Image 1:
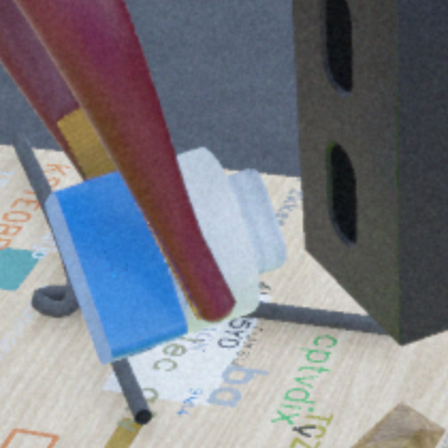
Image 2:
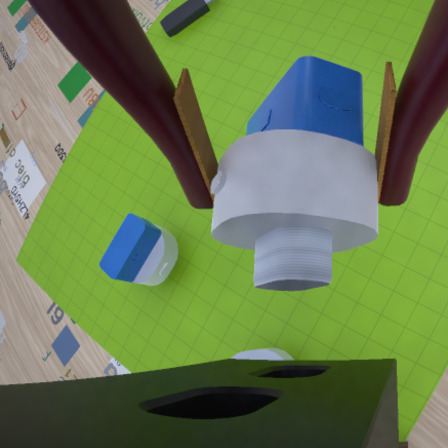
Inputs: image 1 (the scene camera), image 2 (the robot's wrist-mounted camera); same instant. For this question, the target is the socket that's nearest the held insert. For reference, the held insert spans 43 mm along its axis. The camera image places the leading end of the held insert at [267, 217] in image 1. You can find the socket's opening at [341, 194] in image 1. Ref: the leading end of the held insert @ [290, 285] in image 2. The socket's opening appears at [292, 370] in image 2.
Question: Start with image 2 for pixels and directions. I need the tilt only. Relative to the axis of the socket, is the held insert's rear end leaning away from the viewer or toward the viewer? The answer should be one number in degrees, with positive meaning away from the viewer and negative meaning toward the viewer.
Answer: 2
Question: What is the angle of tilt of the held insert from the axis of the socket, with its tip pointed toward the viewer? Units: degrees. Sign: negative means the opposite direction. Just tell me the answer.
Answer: 2
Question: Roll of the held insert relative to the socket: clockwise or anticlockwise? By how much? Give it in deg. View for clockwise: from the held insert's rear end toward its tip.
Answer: anticlockwise, 39°
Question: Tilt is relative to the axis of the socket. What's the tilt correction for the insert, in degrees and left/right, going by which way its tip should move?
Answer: 3° right
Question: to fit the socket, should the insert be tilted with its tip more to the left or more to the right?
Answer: right
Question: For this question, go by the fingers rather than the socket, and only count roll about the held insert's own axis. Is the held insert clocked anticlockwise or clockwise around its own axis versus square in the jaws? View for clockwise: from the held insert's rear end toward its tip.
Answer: anticlockwise
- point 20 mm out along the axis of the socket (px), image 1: [256, 220]
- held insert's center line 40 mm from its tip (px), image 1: [90, 275]
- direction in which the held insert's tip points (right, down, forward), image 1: [0.92, -0.33, 0.21]
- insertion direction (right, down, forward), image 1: [0.91, -0.32, 0.27]
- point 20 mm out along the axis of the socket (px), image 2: [290, 273]
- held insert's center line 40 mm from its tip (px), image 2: [298, 112]
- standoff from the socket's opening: 17 mm
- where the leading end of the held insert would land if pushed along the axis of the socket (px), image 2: [292, 370]
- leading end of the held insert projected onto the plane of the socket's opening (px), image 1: [341, 194]
